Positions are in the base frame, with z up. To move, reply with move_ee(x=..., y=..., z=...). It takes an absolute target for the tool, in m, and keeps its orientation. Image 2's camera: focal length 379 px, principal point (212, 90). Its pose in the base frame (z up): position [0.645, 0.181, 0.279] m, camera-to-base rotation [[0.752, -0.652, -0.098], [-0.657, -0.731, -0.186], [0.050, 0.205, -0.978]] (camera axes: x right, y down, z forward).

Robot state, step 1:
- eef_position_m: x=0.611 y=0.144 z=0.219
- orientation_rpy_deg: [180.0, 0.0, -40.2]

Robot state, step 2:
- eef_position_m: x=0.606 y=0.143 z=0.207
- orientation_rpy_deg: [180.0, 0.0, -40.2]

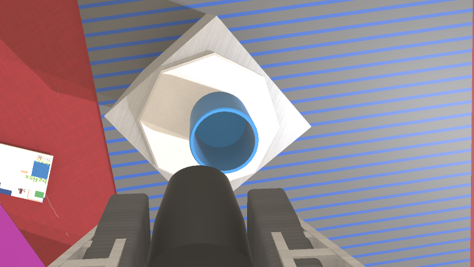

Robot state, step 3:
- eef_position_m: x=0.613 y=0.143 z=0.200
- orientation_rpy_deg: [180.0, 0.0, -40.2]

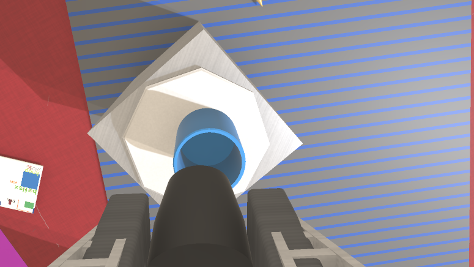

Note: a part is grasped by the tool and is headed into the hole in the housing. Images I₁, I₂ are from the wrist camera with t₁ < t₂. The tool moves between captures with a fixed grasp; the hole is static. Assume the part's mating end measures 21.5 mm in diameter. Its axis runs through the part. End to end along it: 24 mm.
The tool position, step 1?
x=0.611 y=0.144 z=0.219
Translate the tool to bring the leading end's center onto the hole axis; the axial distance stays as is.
move_ee(x=0.613, y=0.137, z=0.200)
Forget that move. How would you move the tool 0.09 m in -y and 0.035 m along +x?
move_ee(x=0.648, y=0.053, z=0.200)
